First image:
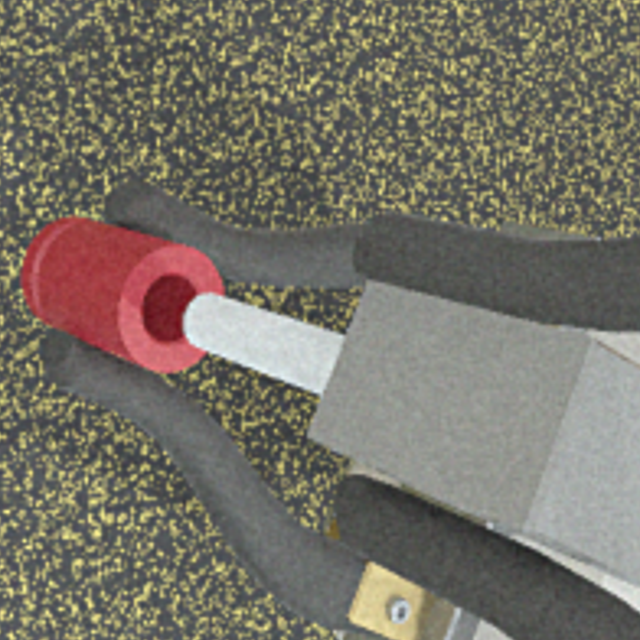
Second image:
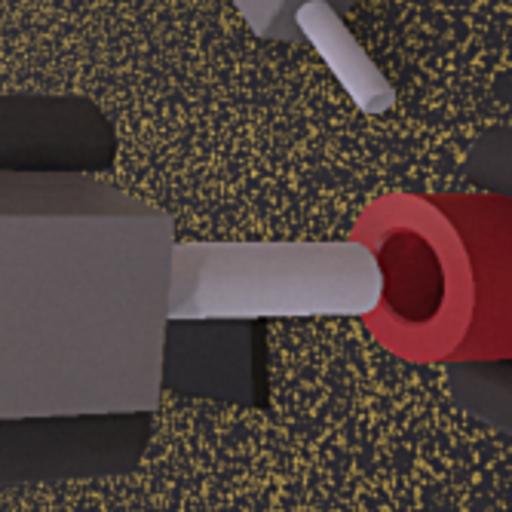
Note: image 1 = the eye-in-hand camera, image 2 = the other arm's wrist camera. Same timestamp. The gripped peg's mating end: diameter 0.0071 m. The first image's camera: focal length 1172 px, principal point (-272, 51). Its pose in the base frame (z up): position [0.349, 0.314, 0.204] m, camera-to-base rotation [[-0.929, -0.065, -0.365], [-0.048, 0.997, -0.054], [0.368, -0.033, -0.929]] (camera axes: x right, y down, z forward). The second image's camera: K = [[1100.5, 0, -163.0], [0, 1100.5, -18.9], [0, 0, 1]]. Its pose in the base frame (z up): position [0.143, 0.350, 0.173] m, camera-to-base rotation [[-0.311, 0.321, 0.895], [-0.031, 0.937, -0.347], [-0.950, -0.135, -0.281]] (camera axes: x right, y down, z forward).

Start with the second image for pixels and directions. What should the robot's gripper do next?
It's lined up and straight, so guide it straight in.
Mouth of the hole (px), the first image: (172, 308)
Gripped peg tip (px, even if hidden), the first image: (202, 319)
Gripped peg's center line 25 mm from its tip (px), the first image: (368, 377)
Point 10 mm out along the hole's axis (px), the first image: (228, 328)
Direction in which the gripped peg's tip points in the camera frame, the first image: [-0.33, -0.03, 0.94]
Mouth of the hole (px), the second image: (405, 276)
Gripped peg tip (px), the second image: (360, 277)
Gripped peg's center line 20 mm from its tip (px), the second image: (190, 280)
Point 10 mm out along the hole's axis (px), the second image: (324, 277)
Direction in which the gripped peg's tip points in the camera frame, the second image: [0.96, 0.06, 0.27]
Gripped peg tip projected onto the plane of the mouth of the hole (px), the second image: (405, 276)
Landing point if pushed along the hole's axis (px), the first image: (172, 308)
